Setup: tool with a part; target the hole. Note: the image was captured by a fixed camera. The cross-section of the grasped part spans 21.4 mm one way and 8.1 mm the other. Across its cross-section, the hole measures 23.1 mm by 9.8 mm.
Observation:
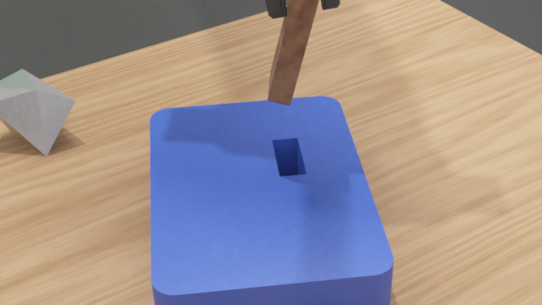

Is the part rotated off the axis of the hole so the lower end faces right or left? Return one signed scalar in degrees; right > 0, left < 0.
-13.6
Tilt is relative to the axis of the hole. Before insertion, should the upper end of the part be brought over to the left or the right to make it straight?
left
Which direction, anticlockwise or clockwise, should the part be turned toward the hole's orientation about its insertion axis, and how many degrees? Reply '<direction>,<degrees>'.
anticlockwise,9.8
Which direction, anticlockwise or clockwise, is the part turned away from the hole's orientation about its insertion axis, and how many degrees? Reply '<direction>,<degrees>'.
clockwise,9.8
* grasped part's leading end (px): (279, 88)
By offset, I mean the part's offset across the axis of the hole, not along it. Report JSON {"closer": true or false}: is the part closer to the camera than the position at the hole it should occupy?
{"closer": false}
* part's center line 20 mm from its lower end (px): (292, 39)
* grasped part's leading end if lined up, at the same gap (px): (288, 96)
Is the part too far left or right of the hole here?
left
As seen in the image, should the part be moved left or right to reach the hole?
Right
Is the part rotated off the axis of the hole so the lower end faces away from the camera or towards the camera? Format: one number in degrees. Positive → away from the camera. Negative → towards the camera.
-1.1
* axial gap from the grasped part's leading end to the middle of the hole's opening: 25.9 mm
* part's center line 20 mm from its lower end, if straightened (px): (279, 38)
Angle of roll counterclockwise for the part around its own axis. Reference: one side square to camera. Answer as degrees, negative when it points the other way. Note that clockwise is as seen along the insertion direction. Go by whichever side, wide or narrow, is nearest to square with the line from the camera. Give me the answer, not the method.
+4.9
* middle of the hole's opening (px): (288, 156)
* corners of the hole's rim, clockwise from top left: (271, 140), (297, 137), (306, 174), (279, 176)
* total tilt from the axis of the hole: 13.7 deg
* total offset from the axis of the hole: 6.1 mm
